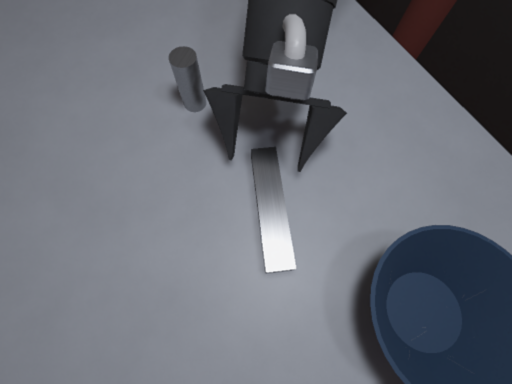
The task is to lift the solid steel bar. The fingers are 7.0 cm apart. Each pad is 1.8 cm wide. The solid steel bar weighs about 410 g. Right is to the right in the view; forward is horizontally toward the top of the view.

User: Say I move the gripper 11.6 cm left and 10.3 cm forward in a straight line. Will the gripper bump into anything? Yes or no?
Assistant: Yes
